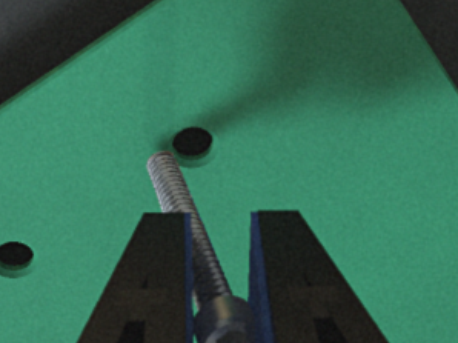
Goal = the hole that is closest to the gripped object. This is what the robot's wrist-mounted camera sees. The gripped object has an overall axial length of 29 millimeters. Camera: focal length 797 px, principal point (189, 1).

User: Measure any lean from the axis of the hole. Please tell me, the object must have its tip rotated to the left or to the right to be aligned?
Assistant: To the right.
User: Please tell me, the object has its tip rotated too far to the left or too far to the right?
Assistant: Too far to the left.
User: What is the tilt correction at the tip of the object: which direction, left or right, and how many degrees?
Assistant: Right, 10°
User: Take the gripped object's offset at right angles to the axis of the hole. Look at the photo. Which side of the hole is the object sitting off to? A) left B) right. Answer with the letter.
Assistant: A
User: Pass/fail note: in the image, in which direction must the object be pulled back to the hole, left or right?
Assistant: Right
